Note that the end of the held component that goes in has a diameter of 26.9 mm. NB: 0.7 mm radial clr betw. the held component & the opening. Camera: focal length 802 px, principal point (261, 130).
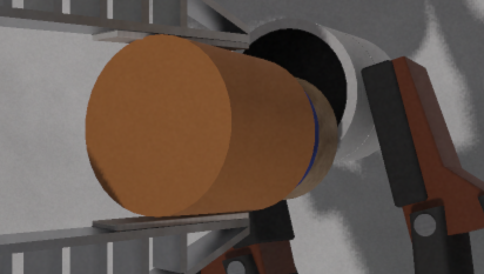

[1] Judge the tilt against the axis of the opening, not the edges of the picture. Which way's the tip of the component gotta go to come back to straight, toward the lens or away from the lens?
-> Away

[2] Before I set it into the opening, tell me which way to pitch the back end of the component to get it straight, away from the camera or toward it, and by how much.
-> Toward the camera by 5°

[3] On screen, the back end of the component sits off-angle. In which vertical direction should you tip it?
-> Down

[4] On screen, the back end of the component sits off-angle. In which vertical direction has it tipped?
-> Up

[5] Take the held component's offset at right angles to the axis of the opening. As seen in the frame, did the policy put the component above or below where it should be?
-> Below

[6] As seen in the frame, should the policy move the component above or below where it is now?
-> Above
